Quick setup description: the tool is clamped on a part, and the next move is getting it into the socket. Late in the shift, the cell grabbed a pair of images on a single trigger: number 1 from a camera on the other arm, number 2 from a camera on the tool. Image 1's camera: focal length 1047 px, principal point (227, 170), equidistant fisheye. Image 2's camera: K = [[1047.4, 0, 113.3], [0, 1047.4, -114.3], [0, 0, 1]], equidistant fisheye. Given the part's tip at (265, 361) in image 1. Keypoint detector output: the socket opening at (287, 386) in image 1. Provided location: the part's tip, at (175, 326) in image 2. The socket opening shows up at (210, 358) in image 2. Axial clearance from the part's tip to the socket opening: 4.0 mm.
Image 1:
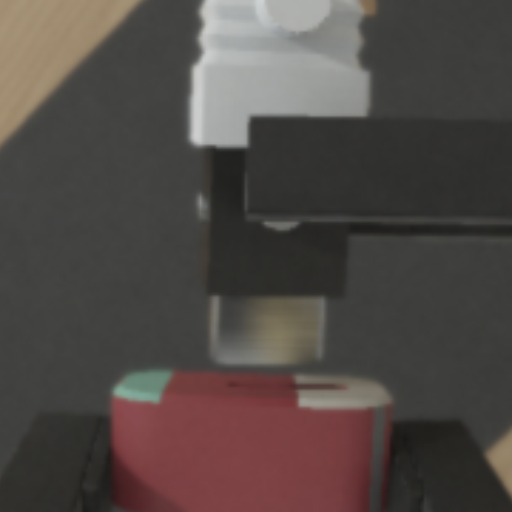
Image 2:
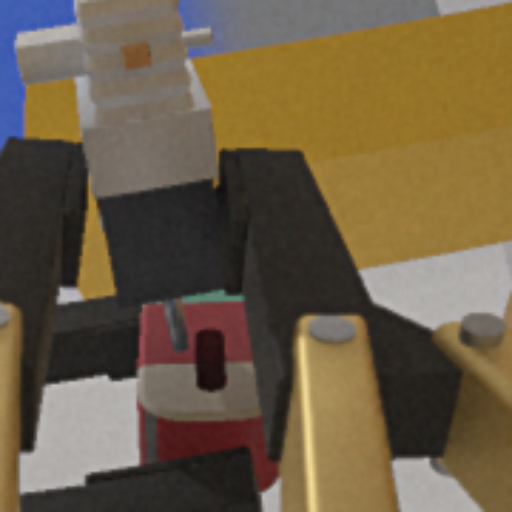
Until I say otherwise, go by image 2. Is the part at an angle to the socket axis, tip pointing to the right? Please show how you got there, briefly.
Tip at (175, 326)
30 mm back along its center line: (147, 145)
If it were straight, that would be at (172, 142)
The difference has a component of 24.8 px to the left
At about 7.35 px/mm, that's 24.8 / 7.35 = 3.4 mm
Its tail end leans asin(3.4 / 30) = 7° that way, so its tip points to the right
So: yes

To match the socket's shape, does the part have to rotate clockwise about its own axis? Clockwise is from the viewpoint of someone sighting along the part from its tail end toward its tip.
yes

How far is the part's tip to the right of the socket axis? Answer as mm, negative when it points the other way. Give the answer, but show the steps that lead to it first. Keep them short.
Tip at (175, 326), socket at (210, 358)
Gap along the axis ≈ 4.0 mm
Pushed straight in, it lands at (176, 348)
Its miss has a component of 34.2 px to the left
Scale that way ≈ 6.81 px/mm
Offset = 34.2 / 6.81 = 5.0 mm
So: -5.0

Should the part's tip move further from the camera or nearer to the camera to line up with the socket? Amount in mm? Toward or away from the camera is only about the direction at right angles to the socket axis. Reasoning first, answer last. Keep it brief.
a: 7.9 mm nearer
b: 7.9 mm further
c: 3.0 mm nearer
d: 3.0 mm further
Image 2: tip at (175, 326), socket at (210, 358)
Image 1: tip at (265, 361), socket at (287, 386)
Let g be the gap along the axis, d the offset away from image 2's camera, and s the offset to the right in image 2
s ≈ -5.0 mm
In image 2 it looks 4.9 mm out along the axis: 0.82 g + 0.57 d + 0.01 s = 4.9
In image 1 it looks -2.9 mm across the axis (right is positive): -1.0 d - 0.02 s = -2.9
Solving: g = 4.0 mm, d = 3.0 mm
So: c

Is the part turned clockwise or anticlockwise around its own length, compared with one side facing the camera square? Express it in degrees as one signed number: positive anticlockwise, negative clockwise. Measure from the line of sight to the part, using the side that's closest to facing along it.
2

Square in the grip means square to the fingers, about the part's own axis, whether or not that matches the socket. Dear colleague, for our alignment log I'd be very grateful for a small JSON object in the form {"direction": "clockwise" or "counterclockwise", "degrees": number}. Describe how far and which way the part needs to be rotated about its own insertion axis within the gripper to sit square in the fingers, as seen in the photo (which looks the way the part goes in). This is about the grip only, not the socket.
{"direction": "clockwise", "degrees": 6}

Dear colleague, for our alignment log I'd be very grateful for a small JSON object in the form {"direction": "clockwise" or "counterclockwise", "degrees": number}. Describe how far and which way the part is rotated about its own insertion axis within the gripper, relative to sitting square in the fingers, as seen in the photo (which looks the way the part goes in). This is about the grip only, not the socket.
{"direction": "counterclockwise", "degrees": 6}
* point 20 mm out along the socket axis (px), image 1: (291, 238)
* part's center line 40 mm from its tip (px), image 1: (278, 51)
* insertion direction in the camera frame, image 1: [-0.03, 1.00, -0.04]
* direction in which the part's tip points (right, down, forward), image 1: [-0.04, 1.00, 0.07]
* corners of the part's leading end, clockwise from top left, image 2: (163, 304), (177, 301), (189, 350), (173, 352)
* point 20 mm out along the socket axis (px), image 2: (210, 241)
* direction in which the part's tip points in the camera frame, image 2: [0.15, 0.98, 0.16]
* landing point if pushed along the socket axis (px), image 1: (264, 391)

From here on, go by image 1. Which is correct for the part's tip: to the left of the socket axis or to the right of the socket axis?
left

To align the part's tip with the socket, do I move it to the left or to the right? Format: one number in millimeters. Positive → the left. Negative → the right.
-2.9
